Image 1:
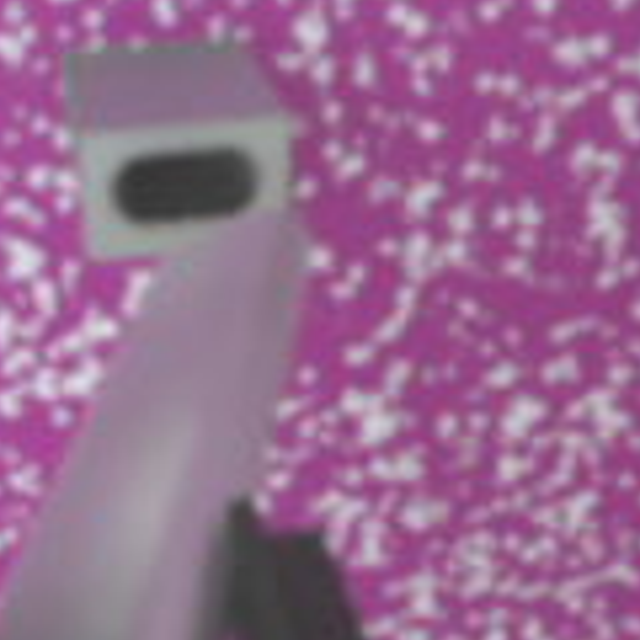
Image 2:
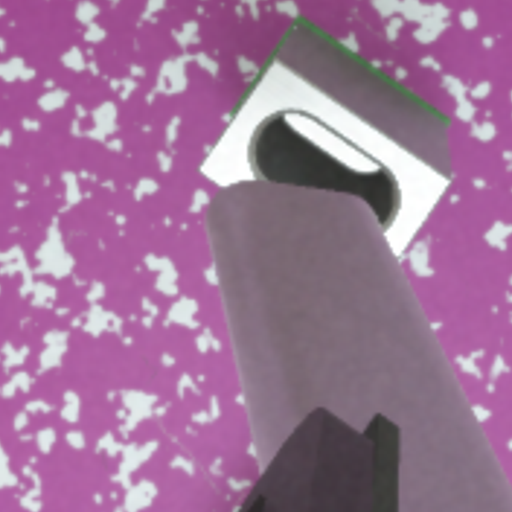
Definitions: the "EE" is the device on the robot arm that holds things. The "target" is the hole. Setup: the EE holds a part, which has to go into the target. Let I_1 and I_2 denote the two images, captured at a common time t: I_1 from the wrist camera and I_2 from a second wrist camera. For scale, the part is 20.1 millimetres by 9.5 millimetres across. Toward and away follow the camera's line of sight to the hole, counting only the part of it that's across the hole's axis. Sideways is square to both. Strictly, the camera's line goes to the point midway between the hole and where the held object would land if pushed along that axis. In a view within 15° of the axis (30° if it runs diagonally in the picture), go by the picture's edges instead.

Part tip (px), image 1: [232, 264]
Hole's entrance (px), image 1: [187, 190]
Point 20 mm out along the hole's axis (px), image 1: [204, 238]
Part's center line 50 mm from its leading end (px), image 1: [164, 457]
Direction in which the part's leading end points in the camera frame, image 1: [0.20, -0.48, 0.86]
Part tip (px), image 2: [292, 225]
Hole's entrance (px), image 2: [324, 176]
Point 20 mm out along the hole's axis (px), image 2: [315, 208]
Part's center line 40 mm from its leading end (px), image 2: [352, 391]
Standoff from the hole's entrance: 3.18 cm
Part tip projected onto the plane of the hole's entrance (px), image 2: [309, 171]
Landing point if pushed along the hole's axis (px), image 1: [201, 184]
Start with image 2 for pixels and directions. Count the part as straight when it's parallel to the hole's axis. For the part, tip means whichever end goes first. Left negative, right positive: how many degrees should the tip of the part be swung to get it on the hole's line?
12°
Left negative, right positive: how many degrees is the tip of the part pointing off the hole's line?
-12°
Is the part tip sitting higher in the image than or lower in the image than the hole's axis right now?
Higher
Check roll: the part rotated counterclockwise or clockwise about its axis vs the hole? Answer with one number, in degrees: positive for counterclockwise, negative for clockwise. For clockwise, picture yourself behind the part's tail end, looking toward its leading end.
+23
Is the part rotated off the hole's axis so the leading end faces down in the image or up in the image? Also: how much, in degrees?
Up, 9 degrees
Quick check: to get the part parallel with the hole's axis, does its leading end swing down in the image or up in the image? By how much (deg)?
Down, 9 degrees
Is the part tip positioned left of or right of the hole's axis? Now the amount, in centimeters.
Left, 0.20 cm
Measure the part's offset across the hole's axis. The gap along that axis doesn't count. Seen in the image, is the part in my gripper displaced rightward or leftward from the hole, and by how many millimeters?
Leftward, 2.0 mm
